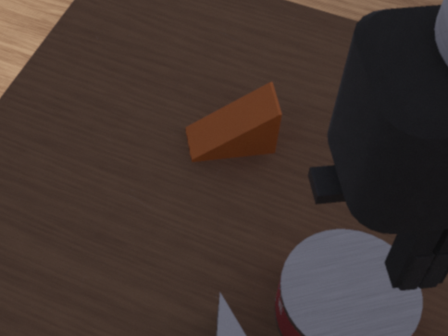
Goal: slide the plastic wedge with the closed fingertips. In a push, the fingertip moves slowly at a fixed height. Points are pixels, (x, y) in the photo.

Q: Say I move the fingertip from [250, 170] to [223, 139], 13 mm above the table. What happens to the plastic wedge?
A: It slides, and turns clockwise by about 30° (seen from above).
